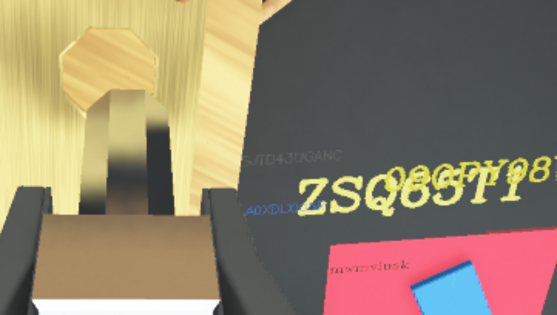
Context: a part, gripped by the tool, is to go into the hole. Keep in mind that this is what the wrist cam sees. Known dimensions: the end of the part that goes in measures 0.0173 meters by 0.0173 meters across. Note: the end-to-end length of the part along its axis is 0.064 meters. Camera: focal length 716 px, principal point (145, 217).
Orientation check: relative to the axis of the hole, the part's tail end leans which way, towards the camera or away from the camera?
Away

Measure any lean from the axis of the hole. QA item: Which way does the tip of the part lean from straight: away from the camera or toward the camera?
The tip leans 11° toward the camera.

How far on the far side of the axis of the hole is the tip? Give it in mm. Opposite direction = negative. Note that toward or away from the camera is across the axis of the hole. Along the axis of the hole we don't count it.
9.4

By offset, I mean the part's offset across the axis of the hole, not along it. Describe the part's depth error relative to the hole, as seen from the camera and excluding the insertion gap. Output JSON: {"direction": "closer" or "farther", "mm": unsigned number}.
{"direction": "farther", "mm": 9.4}

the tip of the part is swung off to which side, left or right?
right
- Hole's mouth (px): (109, 75)
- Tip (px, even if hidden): (127, 122)
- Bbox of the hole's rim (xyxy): [62, 29, 155, 119]
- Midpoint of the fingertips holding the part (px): (126, 228)
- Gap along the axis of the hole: 3.5 mm
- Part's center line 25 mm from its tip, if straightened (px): (132, 175)
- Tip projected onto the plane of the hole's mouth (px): (126, 115)
